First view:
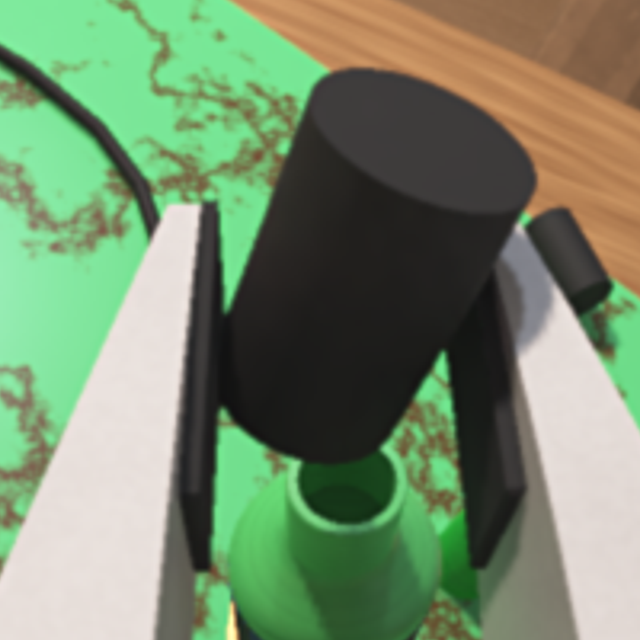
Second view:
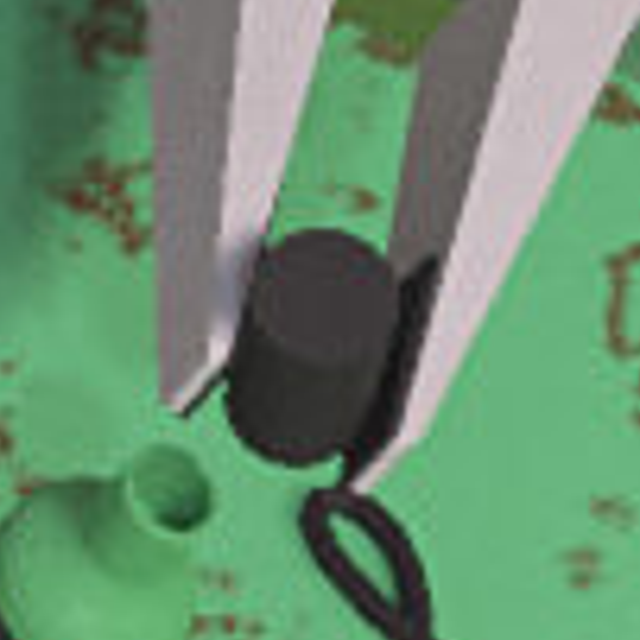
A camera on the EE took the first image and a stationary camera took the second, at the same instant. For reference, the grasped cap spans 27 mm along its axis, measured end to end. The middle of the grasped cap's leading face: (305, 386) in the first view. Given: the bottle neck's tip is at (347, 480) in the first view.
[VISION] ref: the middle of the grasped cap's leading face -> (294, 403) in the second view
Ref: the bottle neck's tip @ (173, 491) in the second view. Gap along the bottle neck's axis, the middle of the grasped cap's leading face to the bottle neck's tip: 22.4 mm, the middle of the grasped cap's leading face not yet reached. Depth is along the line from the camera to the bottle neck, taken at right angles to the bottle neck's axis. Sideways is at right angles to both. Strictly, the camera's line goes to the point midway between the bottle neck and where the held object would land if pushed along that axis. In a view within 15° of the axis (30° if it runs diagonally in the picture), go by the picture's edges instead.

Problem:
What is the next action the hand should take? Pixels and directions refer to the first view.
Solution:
Tilt the grasped cap's rear end 16.1° left and 11.3° toward the camera, pivoting on its leading end. Shift the grasped cap 4.9 mm right and 2.8 mm away from the camera. Then guide it straight on.
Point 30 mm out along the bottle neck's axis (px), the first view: (370, 312)
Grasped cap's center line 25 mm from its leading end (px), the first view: (416, 155)
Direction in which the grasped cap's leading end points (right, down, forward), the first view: [-0.28, 0.80, 0.53]
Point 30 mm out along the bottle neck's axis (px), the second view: (280, 369)
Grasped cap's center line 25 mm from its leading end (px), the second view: (322, 303)
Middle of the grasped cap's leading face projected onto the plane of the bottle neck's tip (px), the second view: (214, 493)
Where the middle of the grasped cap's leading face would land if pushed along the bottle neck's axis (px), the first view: (299, 499)
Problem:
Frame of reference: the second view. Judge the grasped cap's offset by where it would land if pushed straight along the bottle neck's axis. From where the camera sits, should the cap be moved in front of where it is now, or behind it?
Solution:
in front
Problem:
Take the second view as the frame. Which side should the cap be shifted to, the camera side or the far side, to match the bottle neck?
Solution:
The camera side, 4.1 mm.
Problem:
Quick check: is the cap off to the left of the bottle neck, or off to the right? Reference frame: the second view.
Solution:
It's off to the right.
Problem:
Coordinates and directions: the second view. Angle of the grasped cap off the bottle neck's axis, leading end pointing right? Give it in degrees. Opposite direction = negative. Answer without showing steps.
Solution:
12.3
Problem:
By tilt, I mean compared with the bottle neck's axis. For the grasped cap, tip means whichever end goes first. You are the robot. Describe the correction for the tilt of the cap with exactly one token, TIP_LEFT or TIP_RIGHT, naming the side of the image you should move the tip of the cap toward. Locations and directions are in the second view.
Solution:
TIP_LEFT
